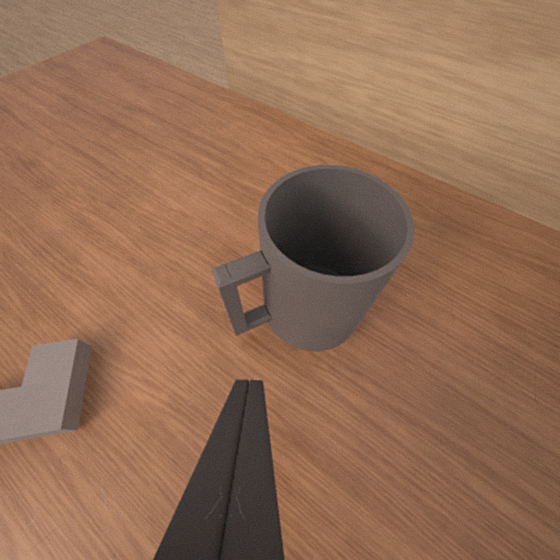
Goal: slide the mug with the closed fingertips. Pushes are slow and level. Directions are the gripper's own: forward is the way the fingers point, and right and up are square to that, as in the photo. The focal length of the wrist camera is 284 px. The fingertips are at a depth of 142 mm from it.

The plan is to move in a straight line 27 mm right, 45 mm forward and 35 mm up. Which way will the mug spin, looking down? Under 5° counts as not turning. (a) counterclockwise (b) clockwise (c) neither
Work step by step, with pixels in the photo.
The push goes from (249, 385) to (301, 287).
In the photo, it goes mostly up.
The center of mass is at (311, 279). Projected to the push's height, it's at (314, 264).
The push's line passes through the center of mass.
Pushing up, through the center of mass, slides it with almost no turn.
Answer: c

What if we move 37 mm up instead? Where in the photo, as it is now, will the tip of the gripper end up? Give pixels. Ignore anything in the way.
(248, 320)

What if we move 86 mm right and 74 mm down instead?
(394, 488)

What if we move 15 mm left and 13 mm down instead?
(220, 404)

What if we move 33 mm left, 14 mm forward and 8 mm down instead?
(192, 377)

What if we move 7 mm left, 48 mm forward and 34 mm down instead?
(247, 374)

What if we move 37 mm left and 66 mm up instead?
(158, 255)

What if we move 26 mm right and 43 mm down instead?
(297, 447)

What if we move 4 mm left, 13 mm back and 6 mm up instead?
(237, 394)
